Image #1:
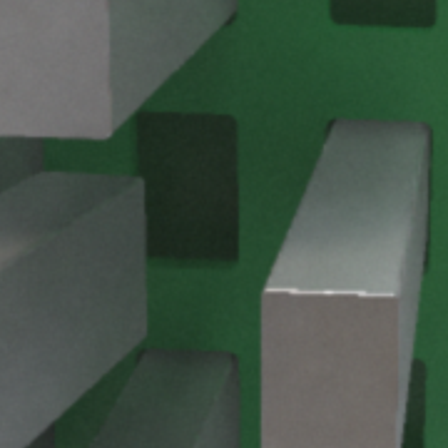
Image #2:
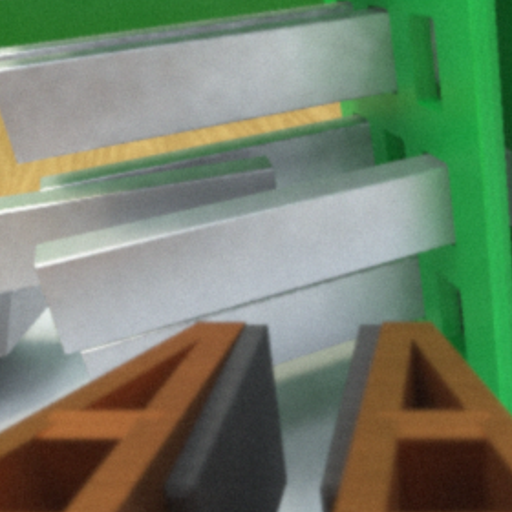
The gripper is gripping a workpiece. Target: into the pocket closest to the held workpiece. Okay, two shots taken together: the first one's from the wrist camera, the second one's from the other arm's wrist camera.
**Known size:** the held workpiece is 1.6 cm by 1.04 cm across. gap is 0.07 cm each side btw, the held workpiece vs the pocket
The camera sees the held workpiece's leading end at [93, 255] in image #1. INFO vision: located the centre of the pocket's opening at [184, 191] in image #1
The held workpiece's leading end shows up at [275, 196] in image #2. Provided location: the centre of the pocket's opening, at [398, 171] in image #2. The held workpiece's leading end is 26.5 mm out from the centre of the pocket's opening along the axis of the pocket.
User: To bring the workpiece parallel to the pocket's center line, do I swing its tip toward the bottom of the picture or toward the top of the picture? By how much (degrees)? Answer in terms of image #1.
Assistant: up, 2°
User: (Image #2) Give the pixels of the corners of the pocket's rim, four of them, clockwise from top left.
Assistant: [383, 128], [403, 139], [413, 215], [392, 200]
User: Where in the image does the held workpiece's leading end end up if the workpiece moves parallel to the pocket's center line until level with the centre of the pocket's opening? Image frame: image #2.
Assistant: [390, 169]
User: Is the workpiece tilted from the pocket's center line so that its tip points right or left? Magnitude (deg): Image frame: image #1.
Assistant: right, 6°
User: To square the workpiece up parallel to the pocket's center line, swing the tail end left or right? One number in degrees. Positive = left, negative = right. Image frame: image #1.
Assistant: -6
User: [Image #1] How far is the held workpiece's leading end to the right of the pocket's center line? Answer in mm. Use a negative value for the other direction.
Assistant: -5
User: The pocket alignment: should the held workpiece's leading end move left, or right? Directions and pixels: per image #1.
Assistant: right
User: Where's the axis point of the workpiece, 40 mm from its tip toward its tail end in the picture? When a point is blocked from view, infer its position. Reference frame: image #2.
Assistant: [70, 232]
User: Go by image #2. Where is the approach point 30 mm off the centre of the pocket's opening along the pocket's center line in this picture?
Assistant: [263, 203]
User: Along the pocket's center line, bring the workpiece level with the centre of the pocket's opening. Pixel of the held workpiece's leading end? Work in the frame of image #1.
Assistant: [139, 197]
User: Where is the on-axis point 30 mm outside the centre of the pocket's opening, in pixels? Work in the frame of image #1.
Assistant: [138, 257]
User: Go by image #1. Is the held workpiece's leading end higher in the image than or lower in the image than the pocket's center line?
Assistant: lower
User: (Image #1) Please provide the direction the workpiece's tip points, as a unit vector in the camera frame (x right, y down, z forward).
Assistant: [0.10, -0.30, 0.95]
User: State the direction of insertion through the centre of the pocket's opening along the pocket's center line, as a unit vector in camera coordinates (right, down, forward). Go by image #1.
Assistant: [-0.01, -0.34, 0.94]
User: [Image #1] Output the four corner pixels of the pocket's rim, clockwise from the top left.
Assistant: [129, 110], [237, 114], [238, 270], [133, 266]
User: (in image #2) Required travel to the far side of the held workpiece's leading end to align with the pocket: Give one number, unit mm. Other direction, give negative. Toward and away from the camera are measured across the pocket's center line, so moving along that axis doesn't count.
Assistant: -5
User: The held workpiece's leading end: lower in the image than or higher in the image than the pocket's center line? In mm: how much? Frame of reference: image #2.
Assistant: higher, 1 mm
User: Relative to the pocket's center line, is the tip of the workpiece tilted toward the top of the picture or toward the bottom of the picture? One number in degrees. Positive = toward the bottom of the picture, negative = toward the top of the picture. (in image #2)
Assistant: +4
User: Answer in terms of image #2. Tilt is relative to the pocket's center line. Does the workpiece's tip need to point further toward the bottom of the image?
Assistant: No
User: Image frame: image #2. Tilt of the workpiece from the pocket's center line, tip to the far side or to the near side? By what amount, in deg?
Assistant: near side, 5°
